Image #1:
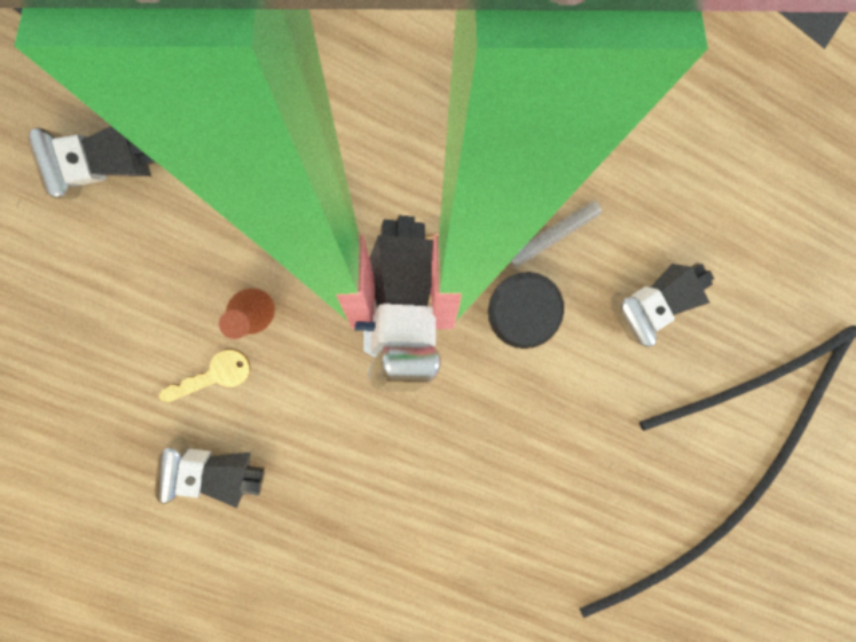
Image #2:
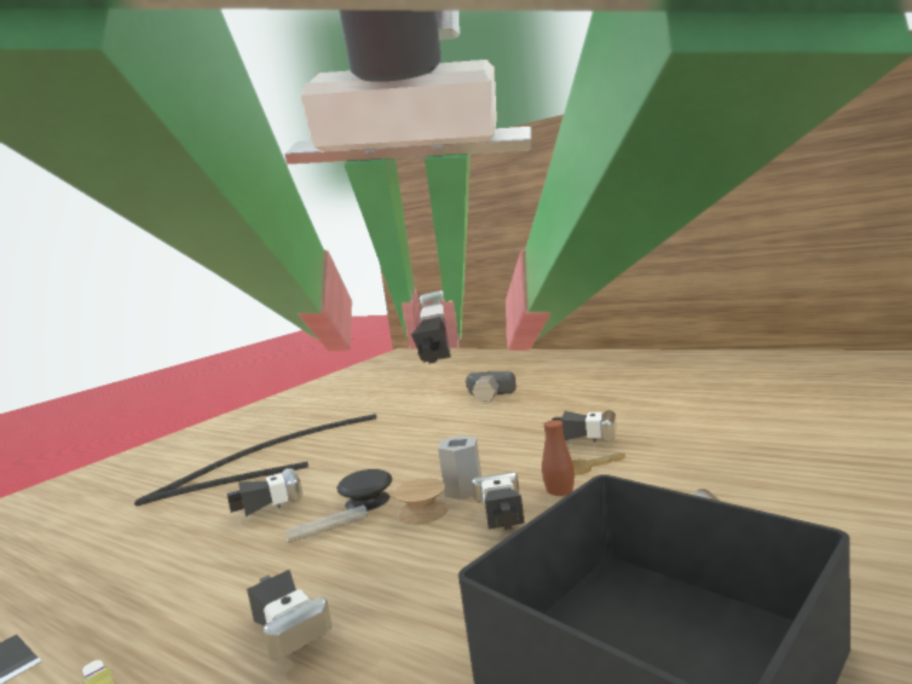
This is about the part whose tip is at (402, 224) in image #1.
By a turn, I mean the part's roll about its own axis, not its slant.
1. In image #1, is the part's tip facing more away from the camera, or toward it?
away
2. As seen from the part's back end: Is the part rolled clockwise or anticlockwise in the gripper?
clockwise
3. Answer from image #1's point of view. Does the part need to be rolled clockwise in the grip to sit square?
no
